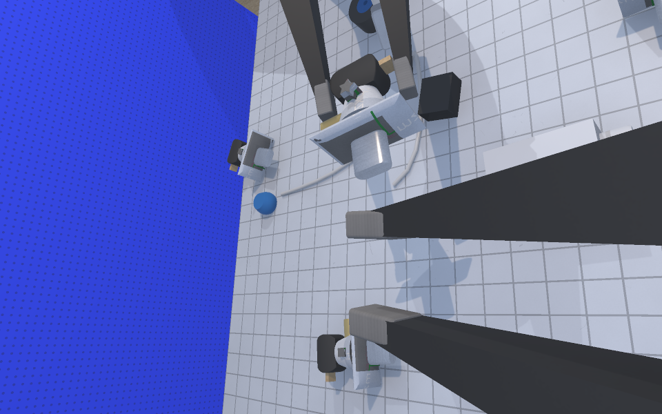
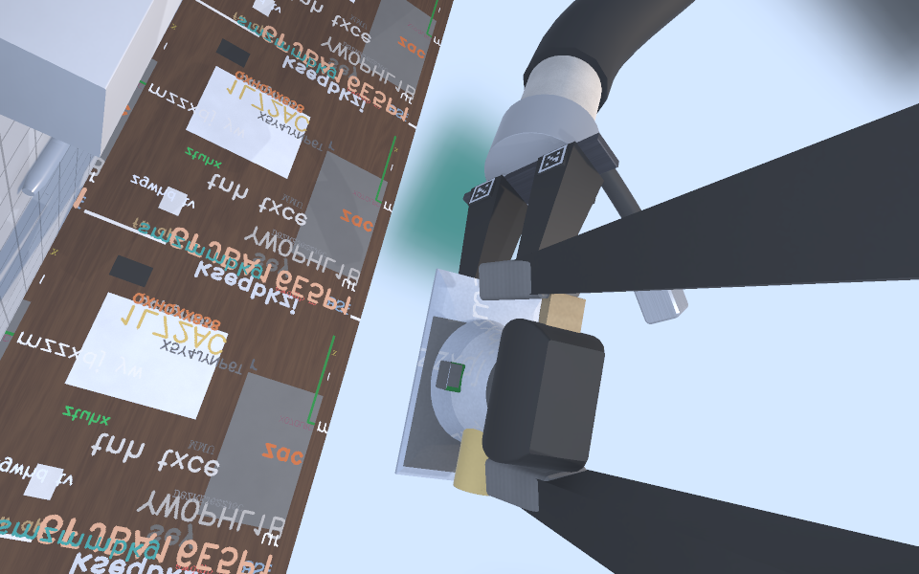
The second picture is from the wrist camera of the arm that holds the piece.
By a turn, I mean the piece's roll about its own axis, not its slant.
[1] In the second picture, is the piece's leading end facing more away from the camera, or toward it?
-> away

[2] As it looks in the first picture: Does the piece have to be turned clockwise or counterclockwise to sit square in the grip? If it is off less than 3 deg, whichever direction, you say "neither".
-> clockwise
